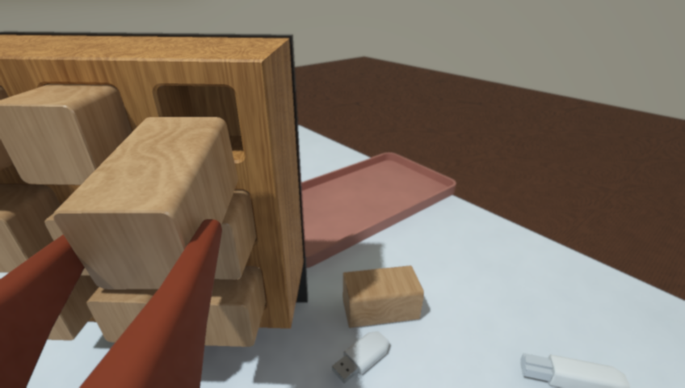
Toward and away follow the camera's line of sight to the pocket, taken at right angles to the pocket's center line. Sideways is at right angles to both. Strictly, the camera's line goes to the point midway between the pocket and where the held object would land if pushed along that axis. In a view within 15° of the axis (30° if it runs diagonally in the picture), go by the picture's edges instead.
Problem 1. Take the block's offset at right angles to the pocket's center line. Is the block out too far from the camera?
Yes
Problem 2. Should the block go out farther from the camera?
No
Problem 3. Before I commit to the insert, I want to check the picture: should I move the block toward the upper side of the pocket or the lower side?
Move it toward the upper side in the picture.
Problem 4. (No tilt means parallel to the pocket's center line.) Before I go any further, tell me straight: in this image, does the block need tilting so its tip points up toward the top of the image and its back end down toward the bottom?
No
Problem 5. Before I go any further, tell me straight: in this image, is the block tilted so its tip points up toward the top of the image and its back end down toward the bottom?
Yes
